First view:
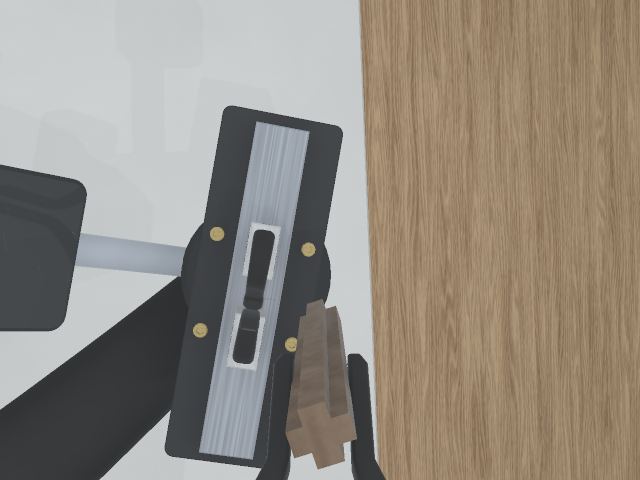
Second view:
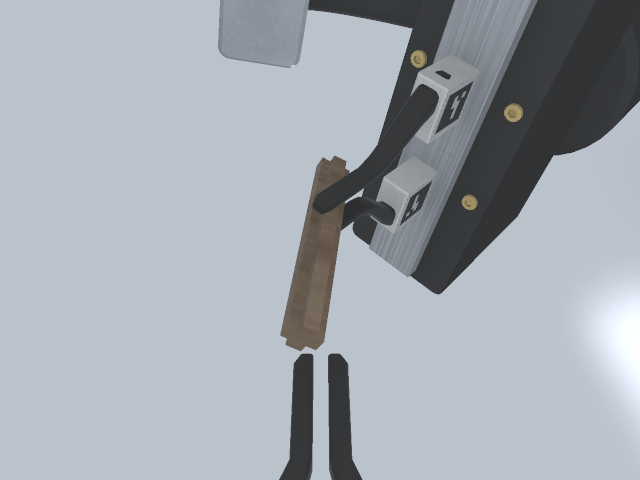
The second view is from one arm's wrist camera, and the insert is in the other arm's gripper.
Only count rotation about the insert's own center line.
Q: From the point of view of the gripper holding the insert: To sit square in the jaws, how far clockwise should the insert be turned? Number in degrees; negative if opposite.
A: 18

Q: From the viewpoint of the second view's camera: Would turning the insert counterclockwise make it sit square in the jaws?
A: yes

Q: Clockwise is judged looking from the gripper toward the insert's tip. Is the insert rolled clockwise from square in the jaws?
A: no

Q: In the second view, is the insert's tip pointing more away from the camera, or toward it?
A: toward
